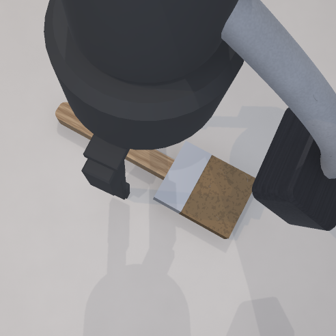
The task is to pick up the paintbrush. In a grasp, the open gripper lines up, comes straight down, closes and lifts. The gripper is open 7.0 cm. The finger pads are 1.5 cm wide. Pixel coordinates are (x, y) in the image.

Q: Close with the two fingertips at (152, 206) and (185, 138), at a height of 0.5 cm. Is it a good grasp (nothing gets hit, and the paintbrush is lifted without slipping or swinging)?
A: Yes
